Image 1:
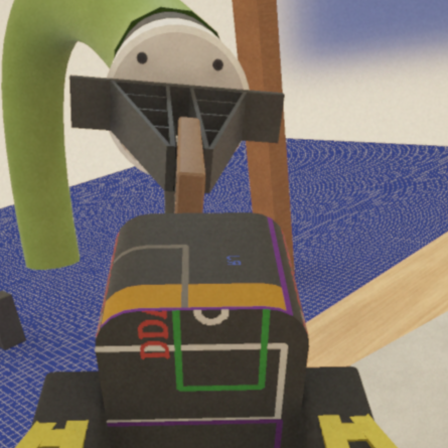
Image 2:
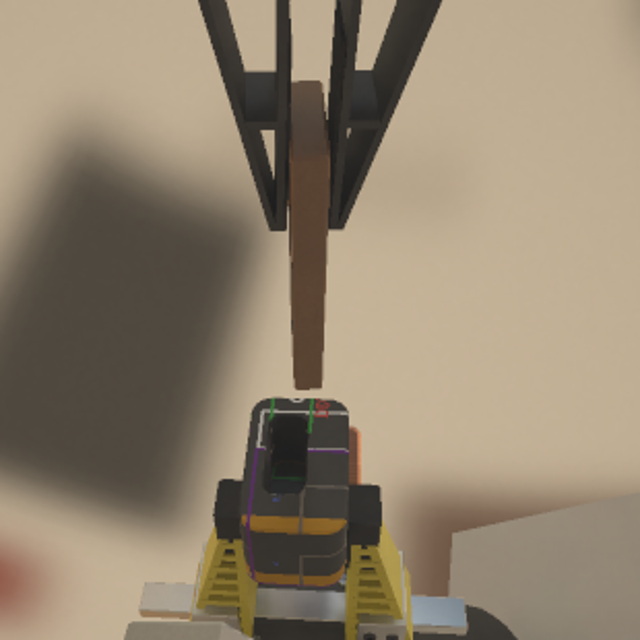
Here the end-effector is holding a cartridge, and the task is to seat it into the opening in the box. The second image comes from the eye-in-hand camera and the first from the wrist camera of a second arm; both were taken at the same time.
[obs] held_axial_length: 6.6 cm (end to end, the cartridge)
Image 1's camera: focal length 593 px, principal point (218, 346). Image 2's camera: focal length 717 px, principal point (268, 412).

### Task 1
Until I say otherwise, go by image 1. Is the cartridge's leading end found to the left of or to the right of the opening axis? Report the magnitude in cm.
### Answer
left, 0.6 cm
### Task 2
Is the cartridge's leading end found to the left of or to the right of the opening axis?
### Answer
left
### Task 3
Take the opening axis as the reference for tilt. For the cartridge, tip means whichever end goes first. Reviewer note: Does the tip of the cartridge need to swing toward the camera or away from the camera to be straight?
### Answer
The tip needs to swing 7.3° away from the camera.
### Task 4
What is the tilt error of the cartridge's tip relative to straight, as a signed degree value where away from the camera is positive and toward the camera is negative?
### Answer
-7.3°
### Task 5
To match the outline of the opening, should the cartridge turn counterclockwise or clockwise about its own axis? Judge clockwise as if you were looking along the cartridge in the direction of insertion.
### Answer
clockwise
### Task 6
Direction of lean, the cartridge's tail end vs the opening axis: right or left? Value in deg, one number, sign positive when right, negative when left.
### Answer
-1.0
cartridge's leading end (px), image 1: (188, 222)
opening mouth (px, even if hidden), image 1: (218, 317)
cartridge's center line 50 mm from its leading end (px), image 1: (187, 167)
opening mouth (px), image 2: (286, 452)
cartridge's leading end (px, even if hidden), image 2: (306, 352)
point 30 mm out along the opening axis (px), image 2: (283, 381)
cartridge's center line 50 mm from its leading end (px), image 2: (306, 191)
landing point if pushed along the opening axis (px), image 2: (307, 453)
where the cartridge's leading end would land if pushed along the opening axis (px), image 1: (186, 319)
